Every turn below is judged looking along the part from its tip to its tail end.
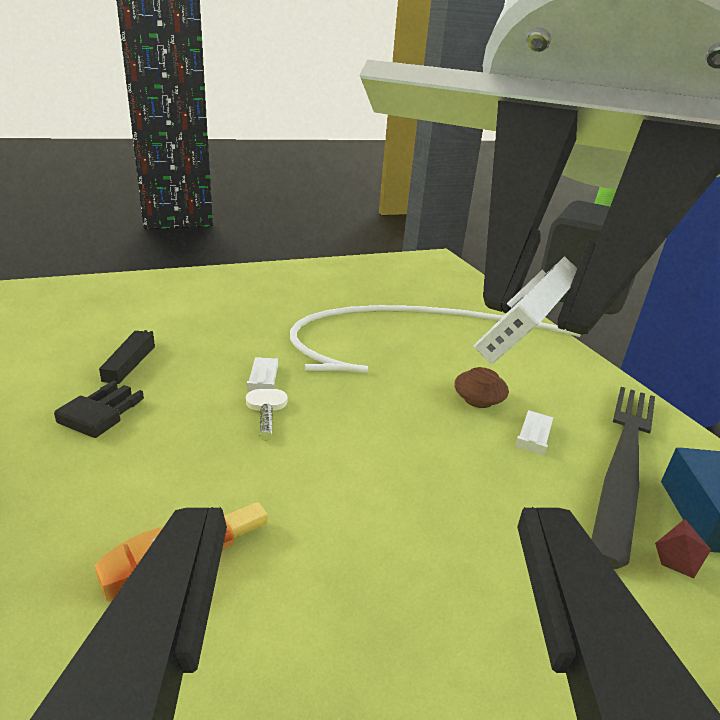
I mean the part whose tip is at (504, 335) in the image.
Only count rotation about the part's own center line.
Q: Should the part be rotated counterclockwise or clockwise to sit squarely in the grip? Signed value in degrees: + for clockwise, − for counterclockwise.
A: -31

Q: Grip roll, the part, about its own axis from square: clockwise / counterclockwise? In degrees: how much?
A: 31° clockwise
